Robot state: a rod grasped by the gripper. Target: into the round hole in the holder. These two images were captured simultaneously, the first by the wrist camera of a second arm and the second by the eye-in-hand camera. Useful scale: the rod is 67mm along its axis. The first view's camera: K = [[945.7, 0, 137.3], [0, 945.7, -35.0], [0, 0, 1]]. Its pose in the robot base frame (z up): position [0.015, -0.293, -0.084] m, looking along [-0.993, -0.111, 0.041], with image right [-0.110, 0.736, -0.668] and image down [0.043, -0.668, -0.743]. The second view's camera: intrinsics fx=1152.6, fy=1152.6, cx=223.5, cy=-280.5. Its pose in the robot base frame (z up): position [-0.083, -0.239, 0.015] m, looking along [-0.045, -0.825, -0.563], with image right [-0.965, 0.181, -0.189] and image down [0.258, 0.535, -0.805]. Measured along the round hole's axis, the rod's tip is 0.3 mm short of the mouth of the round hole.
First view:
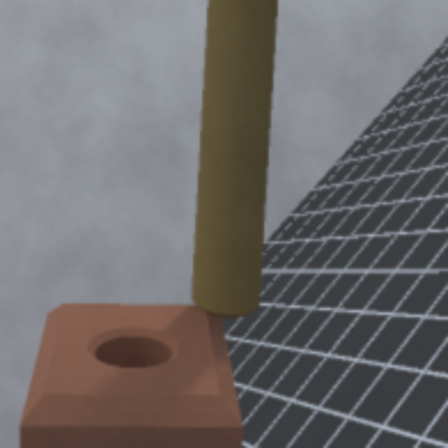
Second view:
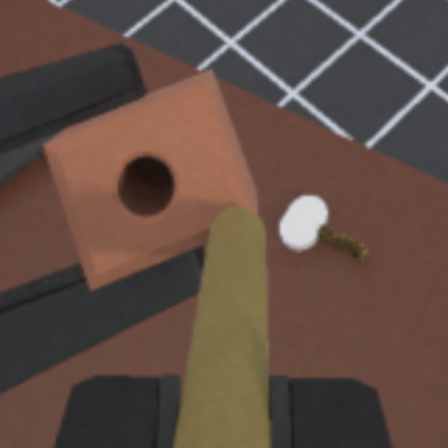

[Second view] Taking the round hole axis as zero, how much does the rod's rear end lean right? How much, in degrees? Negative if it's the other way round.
-1
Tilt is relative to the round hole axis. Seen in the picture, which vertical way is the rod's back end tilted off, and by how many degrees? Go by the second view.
Down, 3°
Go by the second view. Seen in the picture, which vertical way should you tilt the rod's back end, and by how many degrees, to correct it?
Up, 3°
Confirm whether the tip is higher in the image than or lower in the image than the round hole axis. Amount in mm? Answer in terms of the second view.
Lower, 5.2 mm
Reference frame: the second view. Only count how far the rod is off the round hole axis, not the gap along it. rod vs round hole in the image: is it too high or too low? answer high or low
low
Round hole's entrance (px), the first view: (133, 346)
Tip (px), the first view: (224, 305)
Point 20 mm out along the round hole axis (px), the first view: (133, 121)
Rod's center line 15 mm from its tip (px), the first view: (233, 153)
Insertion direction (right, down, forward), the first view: [0.00, 1.00, 0.04]
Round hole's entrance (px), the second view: (145, 187)
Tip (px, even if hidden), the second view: (237, 234)
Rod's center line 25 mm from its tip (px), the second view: (232, 302)
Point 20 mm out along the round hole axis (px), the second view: (129, 218)
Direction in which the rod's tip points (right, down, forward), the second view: [0.03, 0.18, 0.98]
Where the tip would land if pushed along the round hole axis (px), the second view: (237, 234)
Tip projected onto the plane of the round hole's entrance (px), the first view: (224, 308)
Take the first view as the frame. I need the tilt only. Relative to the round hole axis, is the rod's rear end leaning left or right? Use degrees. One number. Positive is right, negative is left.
3
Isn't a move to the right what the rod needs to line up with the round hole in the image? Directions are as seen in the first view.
No
